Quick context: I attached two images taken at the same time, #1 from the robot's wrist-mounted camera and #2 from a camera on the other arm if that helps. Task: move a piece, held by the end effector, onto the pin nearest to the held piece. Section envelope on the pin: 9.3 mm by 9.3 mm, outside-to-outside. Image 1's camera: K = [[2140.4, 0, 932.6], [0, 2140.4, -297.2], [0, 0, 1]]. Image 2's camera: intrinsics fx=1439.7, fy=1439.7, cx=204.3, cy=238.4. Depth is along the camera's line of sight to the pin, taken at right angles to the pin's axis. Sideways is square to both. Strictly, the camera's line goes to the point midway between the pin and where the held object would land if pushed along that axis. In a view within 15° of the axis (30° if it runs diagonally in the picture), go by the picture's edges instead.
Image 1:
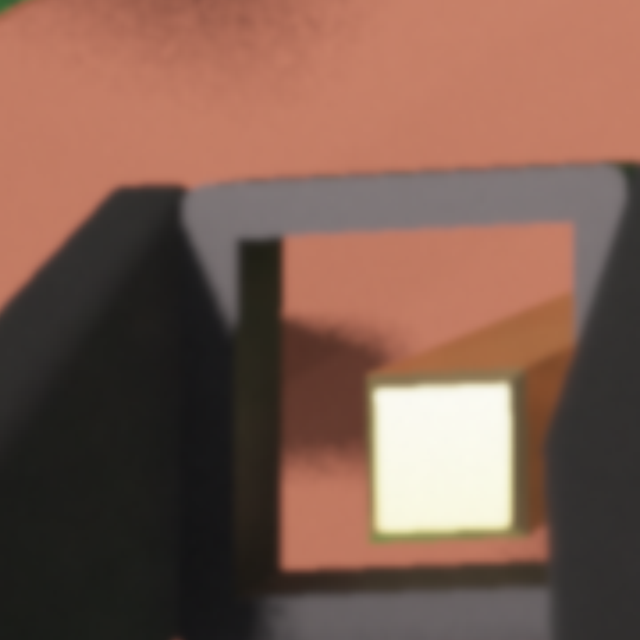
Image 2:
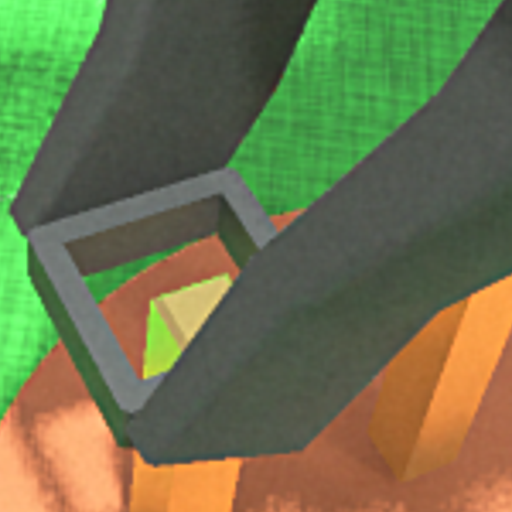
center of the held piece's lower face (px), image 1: (443, 390)
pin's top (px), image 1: (442, 458)
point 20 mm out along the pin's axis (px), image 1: (318, 531)
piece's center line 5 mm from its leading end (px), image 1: (415, 403)
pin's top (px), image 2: (209, 312)
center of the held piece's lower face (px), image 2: (177, 321)
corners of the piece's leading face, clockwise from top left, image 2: (24, 272), (227, 207), (335, 372), (120, 454)
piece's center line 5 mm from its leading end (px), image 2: (181, 293)
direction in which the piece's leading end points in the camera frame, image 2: [-0.09, 0.64, 0.76]
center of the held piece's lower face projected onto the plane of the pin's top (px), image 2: (177, 322)
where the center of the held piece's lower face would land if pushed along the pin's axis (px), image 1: (444, 390)
